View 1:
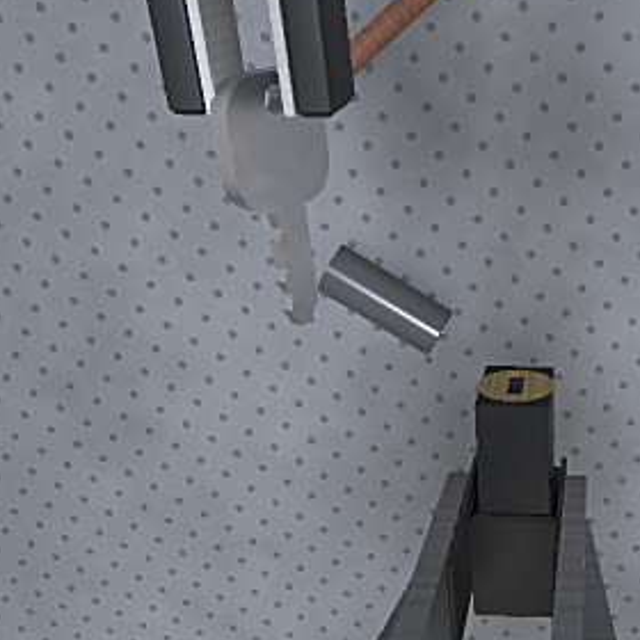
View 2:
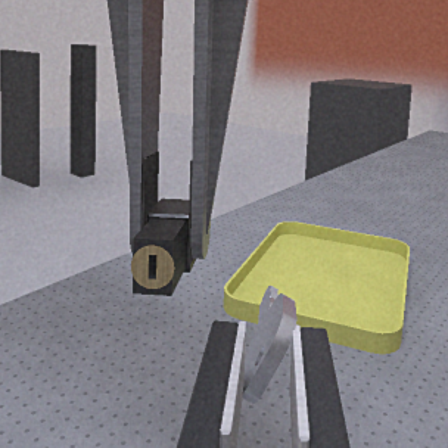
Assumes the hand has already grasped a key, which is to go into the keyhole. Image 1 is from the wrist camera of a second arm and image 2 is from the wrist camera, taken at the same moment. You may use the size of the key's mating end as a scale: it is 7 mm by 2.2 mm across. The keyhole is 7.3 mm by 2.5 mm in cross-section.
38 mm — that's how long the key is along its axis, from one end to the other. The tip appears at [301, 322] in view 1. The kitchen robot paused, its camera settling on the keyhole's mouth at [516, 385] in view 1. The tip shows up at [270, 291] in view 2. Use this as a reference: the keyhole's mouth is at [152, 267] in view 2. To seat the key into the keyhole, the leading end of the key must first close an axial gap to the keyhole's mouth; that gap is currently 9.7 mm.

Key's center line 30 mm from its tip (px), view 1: [271, 128]
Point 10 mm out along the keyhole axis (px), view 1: [515, 327]
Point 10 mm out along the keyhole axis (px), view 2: [142, 281]
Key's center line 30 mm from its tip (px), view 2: [267, 349]
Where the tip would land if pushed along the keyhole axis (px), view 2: [270, 276]
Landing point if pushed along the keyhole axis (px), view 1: [308, 377]

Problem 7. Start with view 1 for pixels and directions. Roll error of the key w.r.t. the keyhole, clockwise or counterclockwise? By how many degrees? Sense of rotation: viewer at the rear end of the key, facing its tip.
Clockwise, 27 deg

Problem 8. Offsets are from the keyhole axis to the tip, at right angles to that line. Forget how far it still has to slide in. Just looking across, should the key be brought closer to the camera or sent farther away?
closer

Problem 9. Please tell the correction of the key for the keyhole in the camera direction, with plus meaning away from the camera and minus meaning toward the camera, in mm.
-8.0 mm

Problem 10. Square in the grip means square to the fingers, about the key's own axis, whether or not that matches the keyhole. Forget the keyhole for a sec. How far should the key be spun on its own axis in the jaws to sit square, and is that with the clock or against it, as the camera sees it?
27 degrees against the clock

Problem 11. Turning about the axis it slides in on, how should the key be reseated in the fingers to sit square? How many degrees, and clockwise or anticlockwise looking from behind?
27 degrees anticlockwise

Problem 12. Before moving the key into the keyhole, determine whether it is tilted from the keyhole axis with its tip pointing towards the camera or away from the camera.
Away

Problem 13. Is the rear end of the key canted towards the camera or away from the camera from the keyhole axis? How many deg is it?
Towards, 2 deg

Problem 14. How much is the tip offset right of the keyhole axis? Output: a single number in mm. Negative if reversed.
-33.8

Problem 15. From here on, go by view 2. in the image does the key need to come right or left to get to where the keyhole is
left
